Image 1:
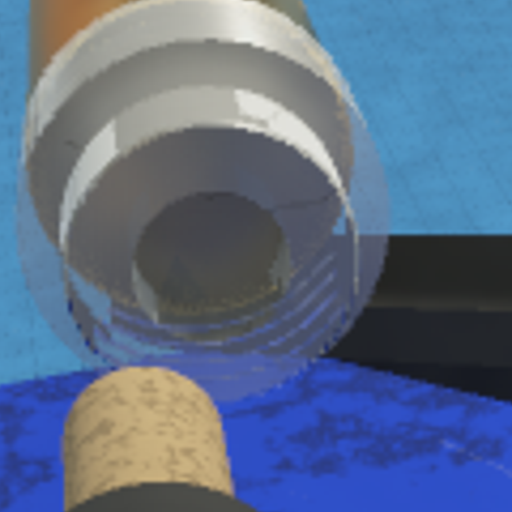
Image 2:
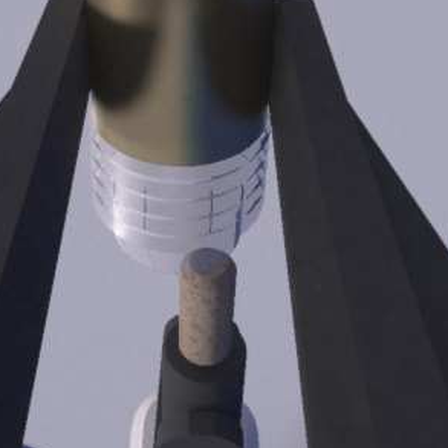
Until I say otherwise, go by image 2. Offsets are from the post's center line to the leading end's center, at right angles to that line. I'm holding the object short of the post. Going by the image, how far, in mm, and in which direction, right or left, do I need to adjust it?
5.5 mm, right
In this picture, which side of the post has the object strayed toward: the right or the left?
It has strayed toward the left.
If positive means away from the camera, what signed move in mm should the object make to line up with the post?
+5.4 mm
